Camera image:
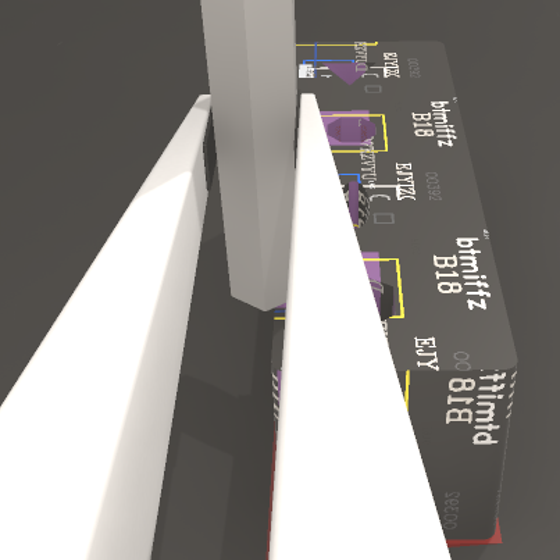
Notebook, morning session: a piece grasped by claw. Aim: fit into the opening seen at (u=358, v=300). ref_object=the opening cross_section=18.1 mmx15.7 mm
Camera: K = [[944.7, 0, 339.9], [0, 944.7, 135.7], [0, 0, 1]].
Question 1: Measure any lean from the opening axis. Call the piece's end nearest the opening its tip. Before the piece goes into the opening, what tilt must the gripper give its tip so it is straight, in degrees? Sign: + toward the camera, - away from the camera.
+8°

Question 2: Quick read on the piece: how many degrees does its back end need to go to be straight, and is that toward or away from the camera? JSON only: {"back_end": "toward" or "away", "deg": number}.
{"back_end": "away", "deg": 8}

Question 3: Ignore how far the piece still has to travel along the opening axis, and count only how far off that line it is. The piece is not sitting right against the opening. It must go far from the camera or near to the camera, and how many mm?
Near to the camera, by 1.4 mm.

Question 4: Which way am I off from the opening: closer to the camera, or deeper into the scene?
Deeper into the scene.

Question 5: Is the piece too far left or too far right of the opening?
left

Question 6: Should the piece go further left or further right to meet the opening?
right
